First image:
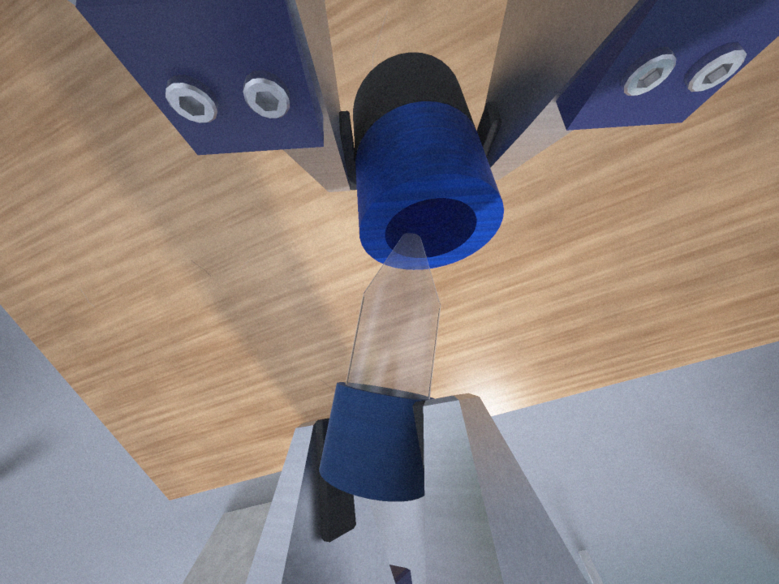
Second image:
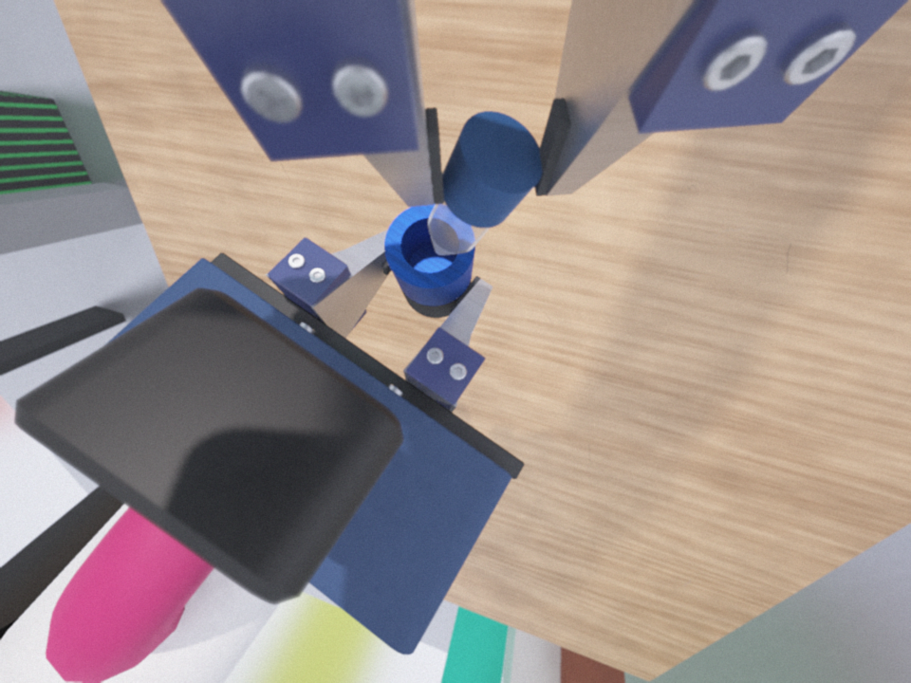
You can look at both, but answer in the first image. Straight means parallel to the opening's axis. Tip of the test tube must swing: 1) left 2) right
1

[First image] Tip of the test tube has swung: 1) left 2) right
2

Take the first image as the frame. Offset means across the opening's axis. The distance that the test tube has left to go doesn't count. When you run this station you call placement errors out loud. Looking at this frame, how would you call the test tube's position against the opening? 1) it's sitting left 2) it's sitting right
1

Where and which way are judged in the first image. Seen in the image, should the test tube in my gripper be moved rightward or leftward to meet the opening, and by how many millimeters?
Rightward, 3.8 mm

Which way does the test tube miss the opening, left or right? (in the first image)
left

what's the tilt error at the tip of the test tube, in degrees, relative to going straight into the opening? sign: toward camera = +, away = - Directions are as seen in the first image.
+9°

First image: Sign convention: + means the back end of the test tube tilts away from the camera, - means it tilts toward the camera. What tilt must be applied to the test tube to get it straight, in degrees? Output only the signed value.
-9

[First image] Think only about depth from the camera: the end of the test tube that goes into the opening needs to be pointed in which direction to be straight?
Away from the camera
